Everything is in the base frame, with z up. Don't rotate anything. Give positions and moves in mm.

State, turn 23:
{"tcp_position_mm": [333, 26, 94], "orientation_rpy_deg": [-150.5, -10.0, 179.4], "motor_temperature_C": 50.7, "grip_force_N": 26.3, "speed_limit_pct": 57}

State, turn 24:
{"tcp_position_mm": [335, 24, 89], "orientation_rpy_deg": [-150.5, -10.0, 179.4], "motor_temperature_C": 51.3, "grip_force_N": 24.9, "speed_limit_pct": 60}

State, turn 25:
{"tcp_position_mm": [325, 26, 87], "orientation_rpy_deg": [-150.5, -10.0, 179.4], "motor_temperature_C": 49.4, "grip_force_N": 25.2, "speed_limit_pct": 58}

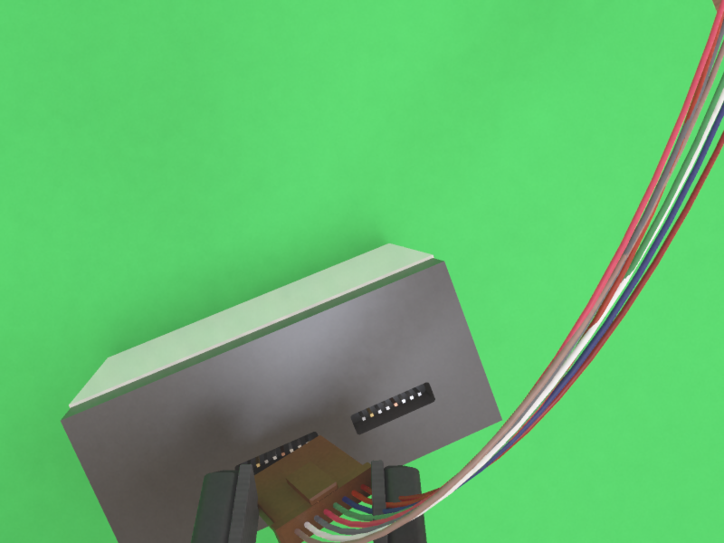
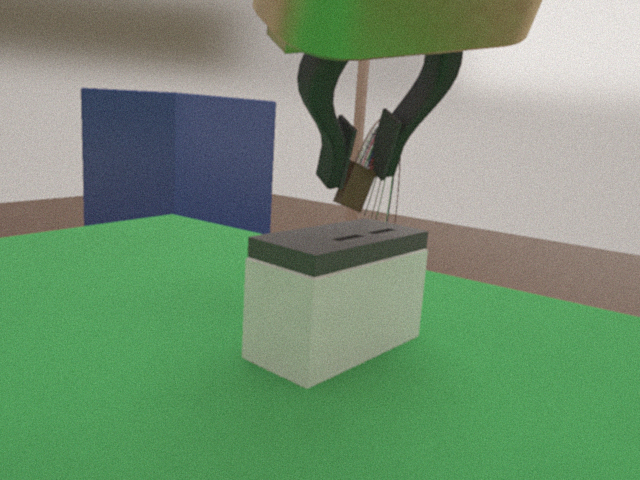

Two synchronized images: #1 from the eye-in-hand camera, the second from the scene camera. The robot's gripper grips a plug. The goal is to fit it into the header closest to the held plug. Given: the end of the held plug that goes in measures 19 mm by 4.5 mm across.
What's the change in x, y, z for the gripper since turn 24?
[-10, 2, -2]
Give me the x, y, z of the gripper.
[325, 26, 87]
